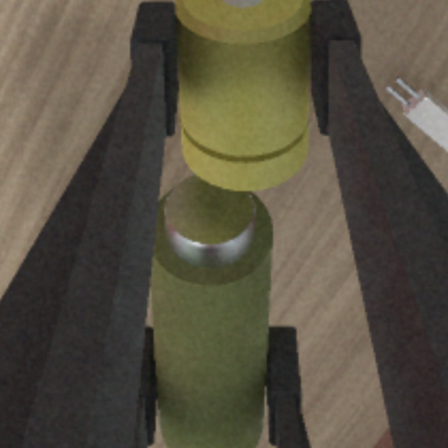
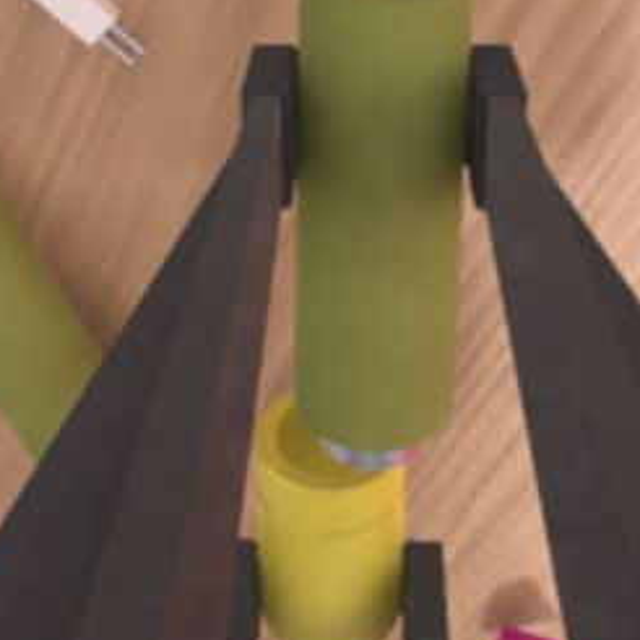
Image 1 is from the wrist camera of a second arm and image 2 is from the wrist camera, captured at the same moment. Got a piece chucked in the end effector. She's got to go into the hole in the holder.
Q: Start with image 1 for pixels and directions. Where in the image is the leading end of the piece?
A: (210, 207)
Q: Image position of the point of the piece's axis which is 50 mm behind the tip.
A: (211, 367)
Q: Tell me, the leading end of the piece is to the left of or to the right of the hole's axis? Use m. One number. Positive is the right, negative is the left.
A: -0.007
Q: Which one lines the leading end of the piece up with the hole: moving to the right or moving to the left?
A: Right
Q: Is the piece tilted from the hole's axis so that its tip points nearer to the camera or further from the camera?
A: Nearer
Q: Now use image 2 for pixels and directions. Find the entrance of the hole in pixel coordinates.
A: (330, 433)
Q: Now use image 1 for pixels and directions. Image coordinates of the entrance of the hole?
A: (244, 145)
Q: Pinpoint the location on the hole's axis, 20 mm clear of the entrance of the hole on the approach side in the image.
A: (245, 223)
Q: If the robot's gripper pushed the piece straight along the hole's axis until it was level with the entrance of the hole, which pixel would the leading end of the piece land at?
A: (209, 176)
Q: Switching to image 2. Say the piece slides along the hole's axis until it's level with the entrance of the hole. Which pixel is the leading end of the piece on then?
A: (372, 472)
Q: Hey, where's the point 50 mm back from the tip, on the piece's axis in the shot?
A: (382, 106)
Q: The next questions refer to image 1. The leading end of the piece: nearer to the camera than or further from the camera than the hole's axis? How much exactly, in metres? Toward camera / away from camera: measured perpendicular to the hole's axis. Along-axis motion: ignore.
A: Nearer, 0.008 m
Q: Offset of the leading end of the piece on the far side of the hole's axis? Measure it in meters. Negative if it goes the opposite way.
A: -0.008
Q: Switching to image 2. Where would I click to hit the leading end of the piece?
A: (372, 431)
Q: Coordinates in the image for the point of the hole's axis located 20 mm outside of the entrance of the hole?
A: (329, 321)
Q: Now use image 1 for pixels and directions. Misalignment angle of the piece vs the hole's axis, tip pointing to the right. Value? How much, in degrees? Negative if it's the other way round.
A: 1.3
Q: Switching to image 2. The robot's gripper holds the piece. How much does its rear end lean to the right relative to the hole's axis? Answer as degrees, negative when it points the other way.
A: 1.4
